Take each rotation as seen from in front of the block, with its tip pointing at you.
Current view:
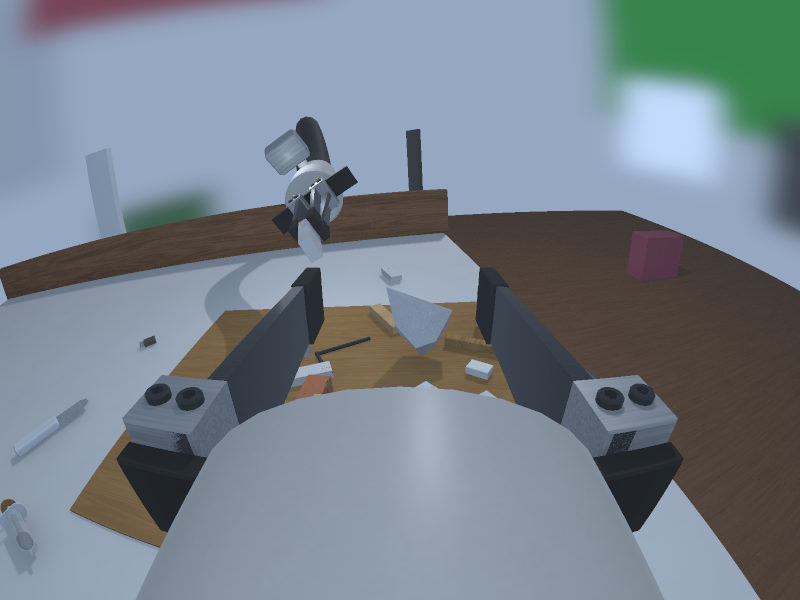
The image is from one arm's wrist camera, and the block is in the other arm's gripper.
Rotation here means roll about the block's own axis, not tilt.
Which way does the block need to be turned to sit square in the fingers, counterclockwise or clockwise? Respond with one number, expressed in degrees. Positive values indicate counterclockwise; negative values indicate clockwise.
+5
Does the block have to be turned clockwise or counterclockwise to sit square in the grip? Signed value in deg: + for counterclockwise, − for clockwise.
+5
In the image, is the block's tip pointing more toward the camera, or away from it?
Toward
